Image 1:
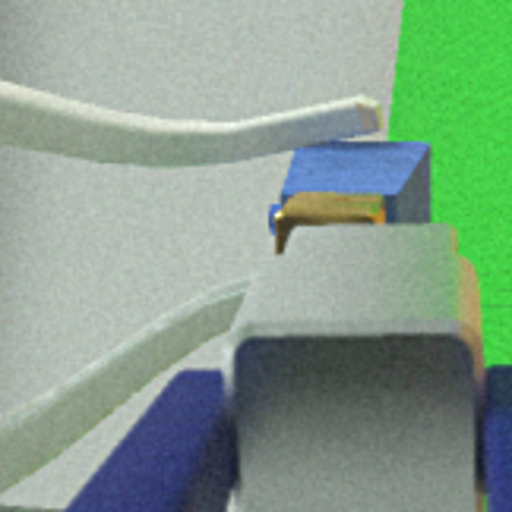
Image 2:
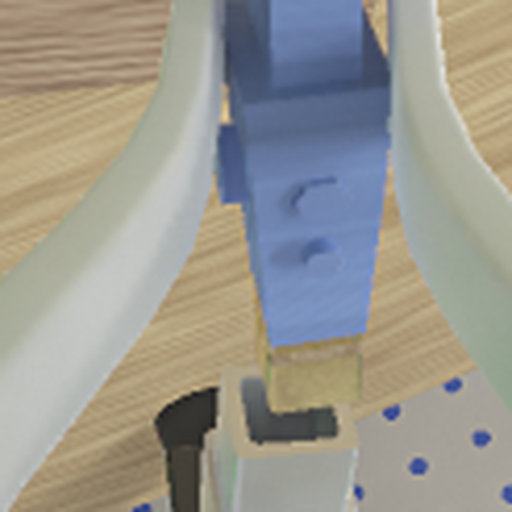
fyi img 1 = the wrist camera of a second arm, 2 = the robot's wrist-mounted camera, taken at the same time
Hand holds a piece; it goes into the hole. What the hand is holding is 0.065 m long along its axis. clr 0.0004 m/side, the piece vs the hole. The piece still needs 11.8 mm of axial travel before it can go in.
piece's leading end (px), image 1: [325, 264]
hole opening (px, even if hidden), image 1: [376, 304]
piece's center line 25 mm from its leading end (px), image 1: [350, 221]
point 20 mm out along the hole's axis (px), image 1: [385, 242]
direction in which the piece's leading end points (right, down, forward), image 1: [-0.02, 0.30, -0.95]
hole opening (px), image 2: [288, 407]
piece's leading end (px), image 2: [307, 376]
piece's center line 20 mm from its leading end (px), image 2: [305, 245]
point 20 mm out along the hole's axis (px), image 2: [303, 292]
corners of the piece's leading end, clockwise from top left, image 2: [257, 353], [340, 340], [359, 400], [273, 414]
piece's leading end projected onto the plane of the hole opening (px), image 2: [298, 441]
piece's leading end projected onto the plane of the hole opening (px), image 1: [315, 302]

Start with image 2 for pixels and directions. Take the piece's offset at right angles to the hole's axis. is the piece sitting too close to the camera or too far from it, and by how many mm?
too close to the camera, 5 mm

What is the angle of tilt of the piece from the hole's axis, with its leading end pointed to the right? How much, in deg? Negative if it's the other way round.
6

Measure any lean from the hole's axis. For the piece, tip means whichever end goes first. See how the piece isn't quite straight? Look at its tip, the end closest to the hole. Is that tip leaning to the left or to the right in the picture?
Right

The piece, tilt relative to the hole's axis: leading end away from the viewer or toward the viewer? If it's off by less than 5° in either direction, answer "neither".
neither

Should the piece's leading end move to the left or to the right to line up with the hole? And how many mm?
2 mm left

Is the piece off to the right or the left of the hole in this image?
The right

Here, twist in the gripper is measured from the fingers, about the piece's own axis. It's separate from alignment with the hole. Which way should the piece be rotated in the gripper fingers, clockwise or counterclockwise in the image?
Clockwise

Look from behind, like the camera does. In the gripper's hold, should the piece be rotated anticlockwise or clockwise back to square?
It should be rotated clockwise by 12 degrees.

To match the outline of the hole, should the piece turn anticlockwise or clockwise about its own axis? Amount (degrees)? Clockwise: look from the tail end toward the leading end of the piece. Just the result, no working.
1° clockwise
